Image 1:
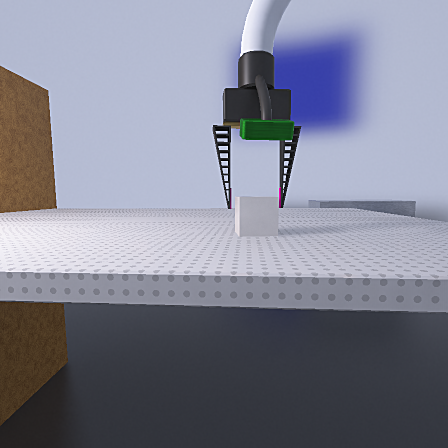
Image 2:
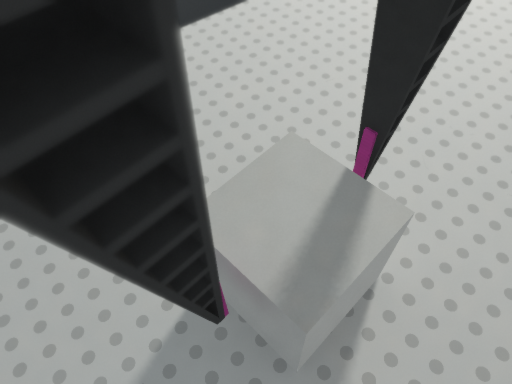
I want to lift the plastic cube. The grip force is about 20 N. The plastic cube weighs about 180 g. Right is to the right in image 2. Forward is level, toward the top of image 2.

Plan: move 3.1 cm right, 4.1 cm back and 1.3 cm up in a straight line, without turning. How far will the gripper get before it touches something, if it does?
All the way
